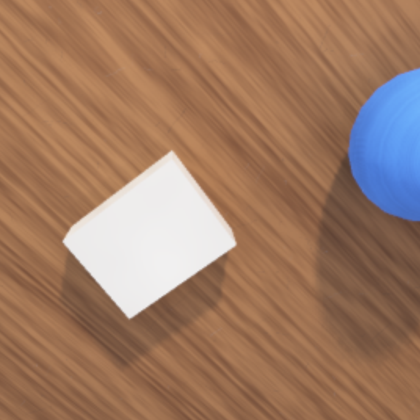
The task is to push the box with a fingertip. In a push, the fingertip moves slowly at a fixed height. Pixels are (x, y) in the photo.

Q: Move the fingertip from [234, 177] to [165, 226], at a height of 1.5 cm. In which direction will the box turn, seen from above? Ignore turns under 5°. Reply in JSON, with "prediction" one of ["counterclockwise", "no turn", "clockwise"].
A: {"prediction": "no turn"}

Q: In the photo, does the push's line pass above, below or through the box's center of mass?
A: Through it

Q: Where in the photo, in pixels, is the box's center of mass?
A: [150, 235]
